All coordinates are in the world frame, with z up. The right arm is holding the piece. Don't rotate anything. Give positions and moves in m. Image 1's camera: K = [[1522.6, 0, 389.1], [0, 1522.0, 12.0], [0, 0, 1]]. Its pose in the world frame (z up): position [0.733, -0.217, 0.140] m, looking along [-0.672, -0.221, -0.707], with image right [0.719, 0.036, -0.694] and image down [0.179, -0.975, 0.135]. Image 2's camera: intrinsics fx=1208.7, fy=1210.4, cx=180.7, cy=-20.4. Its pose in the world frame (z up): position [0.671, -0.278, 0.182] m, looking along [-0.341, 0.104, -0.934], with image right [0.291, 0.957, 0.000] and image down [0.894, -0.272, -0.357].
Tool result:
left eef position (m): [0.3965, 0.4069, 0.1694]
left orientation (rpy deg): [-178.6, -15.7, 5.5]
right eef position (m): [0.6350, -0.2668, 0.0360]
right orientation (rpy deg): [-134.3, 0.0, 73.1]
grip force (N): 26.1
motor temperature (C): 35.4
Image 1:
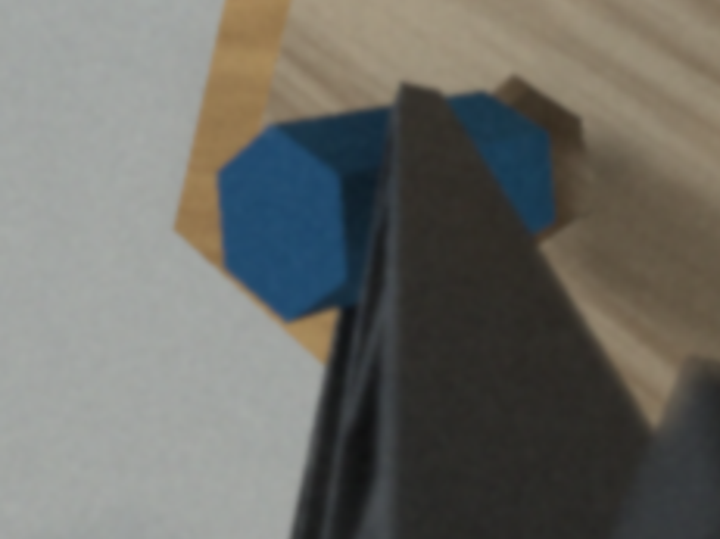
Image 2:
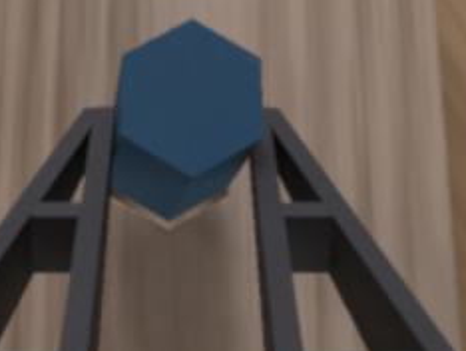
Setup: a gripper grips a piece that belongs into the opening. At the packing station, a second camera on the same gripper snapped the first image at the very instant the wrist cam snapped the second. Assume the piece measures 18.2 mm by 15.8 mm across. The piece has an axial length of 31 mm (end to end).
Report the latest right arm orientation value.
[-134.3, 0.0, 73.1]

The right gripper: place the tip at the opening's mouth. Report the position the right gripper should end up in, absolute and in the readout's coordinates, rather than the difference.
[0.6348, -0.2668, 0.0300]

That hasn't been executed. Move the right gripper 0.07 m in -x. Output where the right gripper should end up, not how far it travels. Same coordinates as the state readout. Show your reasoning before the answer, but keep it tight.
Now at [0.6350, -0.2668, 0.0360]
Move by [-0.0700, 0.0000, 0.0000]
x: 0.6350 - 0.0700 = 0.5650
y: -0.2668 + 0.0000 = -0.2668
z: 0.0360 + 0.0000 = 0.0360
Answer: [0.5650, -0.2668, 0.0360]
